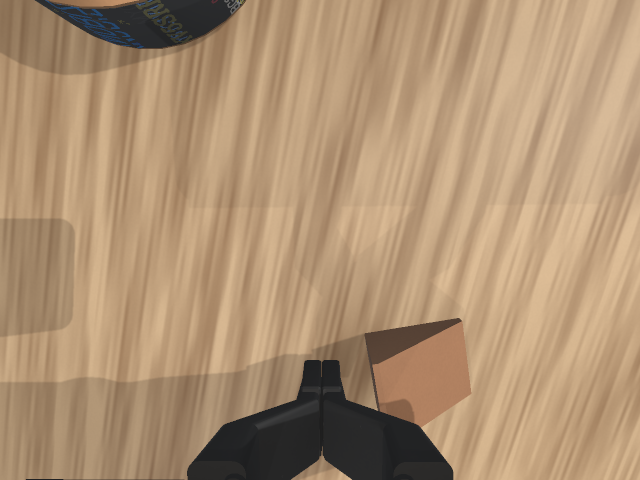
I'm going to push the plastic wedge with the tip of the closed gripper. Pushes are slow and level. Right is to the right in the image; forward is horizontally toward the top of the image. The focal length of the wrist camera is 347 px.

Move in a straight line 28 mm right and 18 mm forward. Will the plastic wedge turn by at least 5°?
Yes.

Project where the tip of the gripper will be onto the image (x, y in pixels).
[402, 343]

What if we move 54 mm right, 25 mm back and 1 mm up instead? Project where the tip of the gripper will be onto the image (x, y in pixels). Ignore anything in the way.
[472, 457]

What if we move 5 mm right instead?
[335, 391]
